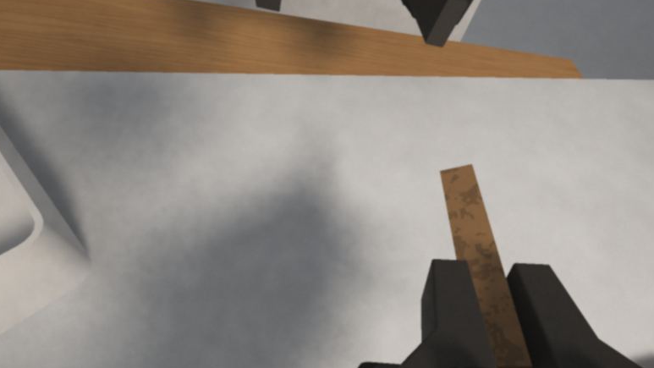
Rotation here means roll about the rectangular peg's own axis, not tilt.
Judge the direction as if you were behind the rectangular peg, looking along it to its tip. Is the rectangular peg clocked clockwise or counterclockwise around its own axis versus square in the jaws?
counterclockwise
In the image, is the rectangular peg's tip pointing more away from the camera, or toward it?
away
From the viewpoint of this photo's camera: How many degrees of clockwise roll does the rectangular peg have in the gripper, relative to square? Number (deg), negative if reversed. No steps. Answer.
-21
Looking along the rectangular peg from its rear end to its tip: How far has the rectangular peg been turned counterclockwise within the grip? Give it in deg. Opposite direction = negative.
+21
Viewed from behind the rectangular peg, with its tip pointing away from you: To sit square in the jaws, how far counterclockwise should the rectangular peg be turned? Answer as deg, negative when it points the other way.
-21
